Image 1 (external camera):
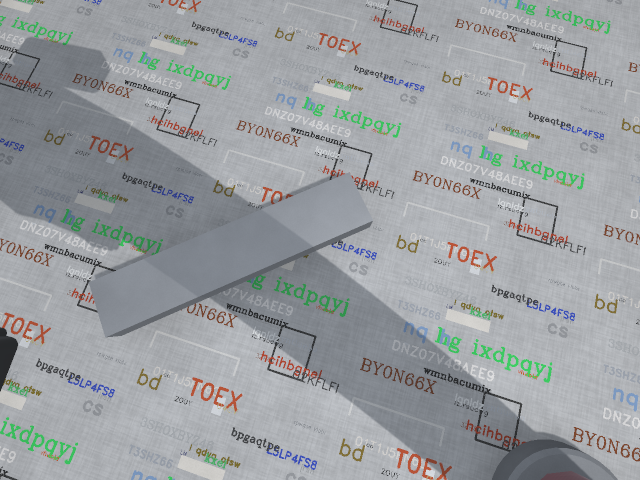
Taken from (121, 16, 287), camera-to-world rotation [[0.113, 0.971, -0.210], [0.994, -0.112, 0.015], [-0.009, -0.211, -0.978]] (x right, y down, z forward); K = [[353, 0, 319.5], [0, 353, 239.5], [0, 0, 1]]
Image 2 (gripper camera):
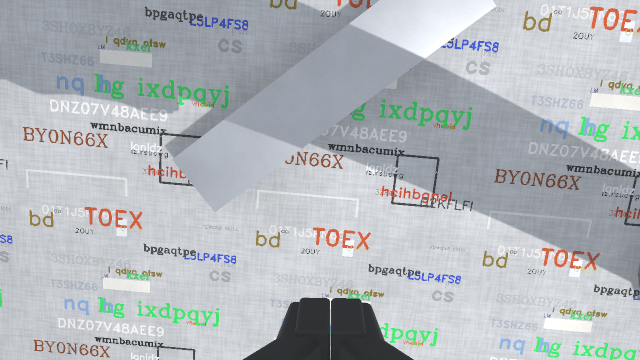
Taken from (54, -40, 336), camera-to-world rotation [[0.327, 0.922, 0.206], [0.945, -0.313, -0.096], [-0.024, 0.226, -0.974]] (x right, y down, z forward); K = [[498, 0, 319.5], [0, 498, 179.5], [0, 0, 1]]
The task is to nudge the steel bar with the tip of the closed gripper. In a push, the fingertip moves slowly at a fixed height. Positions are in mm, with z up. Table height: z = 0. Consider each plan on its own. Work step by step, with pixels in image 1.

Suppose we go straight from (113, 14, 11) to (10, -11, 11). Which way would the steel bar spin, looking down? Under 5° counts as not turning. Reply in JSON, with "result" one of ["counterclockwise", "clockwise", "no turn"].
Center of mass: (236, 253)
Path: (320, 304) to (276, 182)
Looking along the push, its line passes 49 mm right of the center of mass.
Pushing on the right turns it counterclockwise.
Answer: {"result": "counterclockwise"}

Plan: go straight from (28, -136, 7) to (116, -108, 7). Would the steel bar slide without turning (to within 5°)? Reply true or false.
Center of mass: (236, 253)
Path: (127, 222) to (163, 327)
Looking along the push, its line passes 73 mm right of the center of mass.
Pushing on the right turns it counterclockwise.
Answer: false

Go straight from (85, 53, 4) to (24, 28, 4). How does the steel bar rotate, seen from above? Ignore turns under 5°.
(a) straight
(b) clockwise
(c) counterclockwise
Center of mass: (236, 253)
Path: (364, 265) to (324, 197)
Looking along the push, its line passes 85 mm right of the center of mass.
Pushing on the right turns it counterclockwise.
Answer: c

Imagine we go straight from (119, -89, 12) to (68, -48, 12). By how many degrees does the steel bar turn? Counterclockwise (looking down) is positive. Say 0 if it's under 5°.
Center of mass: (236, 253)
Path: (185, 328) to (235, 257)
Looking along the push, its line passes 2 mm right of the center of mass.
The fingertip meets that side 57° from head-on, so it slides along it, and the force ends up left of the center of mass.
That turns it clockwise.
Answer: -15

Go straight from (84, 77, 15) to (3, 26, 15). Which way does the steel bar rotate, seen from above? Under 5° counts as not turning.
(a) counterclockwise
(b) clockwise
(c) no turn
Center of mass: (236, 253)
Path: (395, 258) to (319, 169)
Looking along the push, its line passes 95 mm right of the center of mass.
Pushing on the right turns it counterclockwise.
Answer: a

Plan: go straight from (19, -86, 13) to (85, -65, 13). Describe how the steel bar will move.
Center of mass: (236, 253)
Path: (185, 203) to (214, 280)
Looking along the push, its line passes 23 mm right of the center of mass.
Pushing on the right turns it counterclockwise.
Answer: It slides, and turns counterclockwise by about 25° (seen from above).
